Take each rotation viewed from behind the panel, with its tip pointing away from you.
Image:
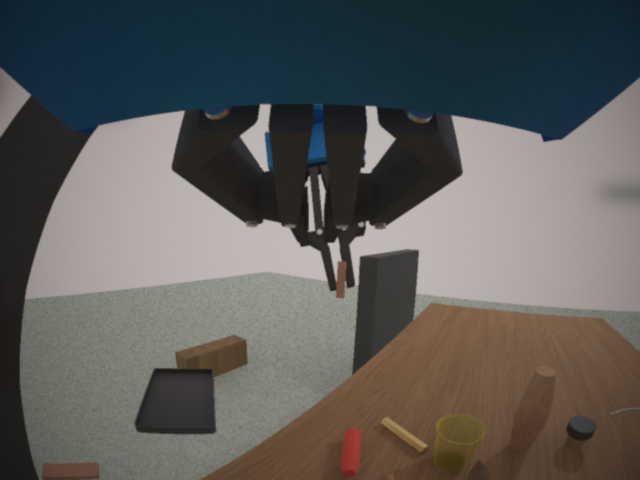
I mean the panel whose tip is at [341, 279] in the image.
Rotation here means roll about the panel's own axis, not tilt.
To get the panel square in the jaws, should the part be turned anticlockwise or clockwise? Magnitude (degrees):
Clockwise, 13°
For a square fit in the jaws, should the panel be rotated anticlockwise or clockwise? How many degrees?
Clockwise, 13°
